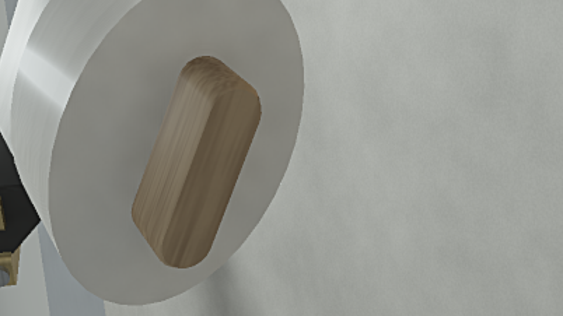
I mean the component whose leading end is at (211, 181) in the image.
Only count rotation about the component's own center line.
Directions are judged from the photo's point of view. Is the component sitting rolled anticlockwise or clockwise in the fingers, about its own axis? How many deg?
27° clockwise
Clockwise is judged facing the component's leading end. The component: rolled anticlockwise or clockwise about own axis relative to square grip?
clockwise
